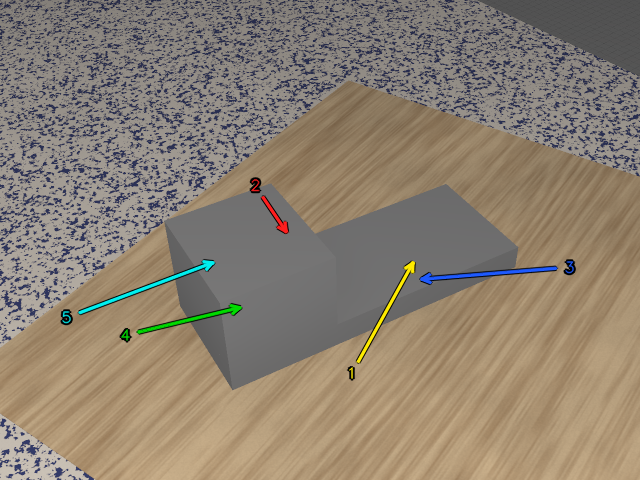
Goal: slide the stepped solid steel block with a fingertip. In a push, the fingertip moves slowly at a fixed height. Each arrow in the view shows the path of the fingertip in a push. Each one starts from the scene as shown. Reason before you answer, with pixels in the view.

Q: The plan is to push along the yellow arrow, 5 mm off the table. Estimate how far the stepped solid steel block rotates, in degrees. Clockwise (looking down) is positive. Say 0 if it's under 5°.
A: Center of mass: (301, 274)
Path: (358, 361) to (412, 263)
Looking along the push, its line passes 37 mm right of the center of mass.
Pushing on the right turns it counterclockwise.
Answer: -21

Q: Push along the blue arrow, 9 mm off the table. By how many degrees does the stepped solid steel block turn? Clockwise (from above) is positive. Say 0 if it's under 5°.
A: Center of mass: (301, 274)
Path: (555, 268) to (422, 279)
Looking along the push, its line passes 1 mm right of the center of mass.
The fingertip meets that side 66° from head-on, so it slides along it, and the force ends up right of the center of mass.
That turns it counterclockwise.
Answer: -11
